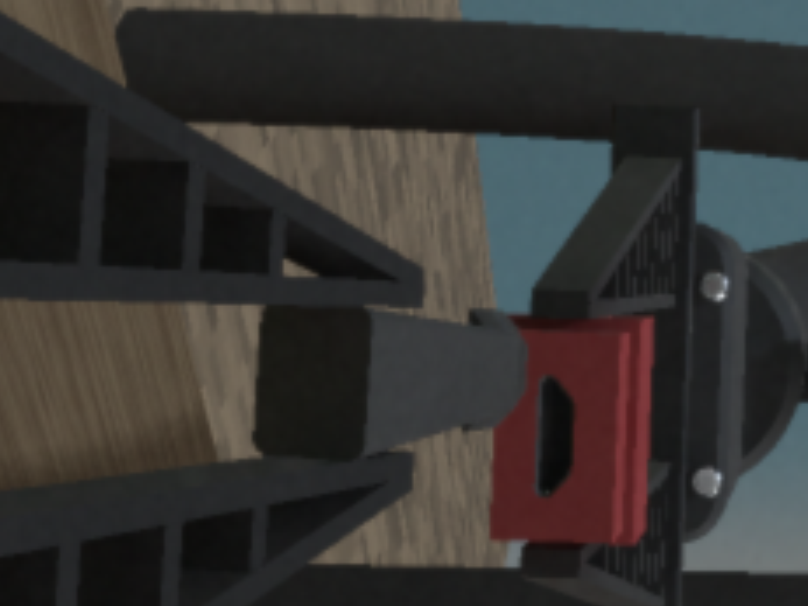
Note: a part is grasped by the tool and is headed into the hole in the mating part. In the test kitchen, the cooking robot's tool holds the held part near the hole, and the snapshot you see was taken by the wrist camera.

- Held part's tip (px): (520, 368)
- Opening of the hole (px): (555, 436)
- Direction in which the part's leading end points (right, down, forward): [0.16, 0.05, 0.99]
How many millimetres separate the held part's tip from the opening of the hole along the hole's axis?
Can't tell exactly when looking along the axis: probably 12 to 36 mm. A look from the side would settle it.
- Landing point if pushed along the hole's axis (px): (555, 358)
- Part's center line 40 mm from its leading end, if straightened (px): (441, 391)
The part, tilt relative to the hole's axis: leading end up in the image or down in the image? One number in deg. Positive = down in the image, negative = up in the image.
1
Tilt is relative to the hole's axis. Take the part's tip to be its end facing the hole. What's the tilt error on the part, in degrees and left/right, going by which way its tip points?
12° right
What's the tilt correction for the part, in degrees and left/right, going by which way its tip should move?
12° left
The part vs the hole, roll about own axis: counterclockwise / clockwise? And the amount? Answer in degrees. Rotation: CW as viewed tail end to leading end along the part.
Clockwise, 1 deg
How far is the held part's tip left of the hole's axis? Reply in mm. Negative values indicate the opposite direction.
0
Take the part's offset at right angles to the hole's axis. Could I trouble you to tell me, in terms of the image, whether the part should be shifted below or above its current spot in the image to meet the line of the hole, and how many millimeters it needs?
Below, 9 mm
